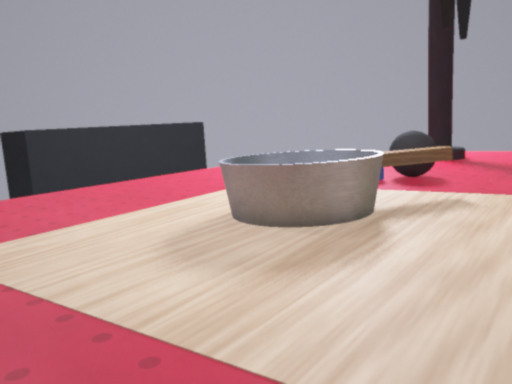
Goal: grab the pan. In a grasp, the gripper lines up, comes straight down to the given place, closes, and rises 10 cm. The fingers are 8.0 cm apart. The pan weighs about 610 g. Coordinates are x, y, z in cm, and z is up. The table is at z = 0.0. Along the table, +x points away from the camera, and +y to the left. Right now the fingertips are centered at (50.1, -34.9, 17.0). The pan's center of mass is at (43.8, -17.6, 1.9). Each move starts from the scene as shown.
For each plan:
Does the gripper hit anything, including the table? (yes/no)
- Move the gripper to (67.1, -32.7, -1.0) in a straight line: yes
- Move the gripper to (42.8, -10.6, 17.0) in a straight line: no
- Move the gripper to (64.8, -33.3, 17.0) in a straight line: no
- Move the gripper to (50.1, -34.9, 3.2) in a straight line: no
